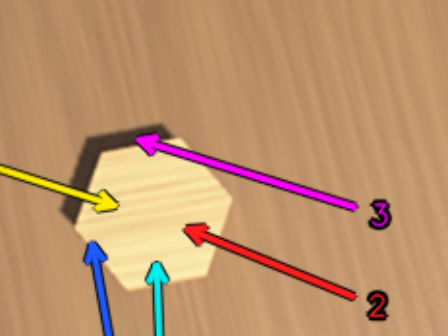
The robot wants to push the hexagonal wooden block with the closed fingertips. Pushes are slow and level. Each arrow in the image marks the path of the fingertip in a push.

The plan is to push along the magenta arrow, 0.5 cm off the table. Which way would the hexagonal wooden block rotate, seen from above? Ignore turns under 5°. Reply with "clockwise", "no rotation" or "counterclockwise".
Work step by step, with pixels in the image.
The push goes from (353, 206) to (139, 139).
In the image, it goes mostly left.
The center of mass is at (154, 215).
The push's line passes above the center of mass.
Pushing left, above the center of mass, turns it counterclockwise.
Answer: counterclockwise
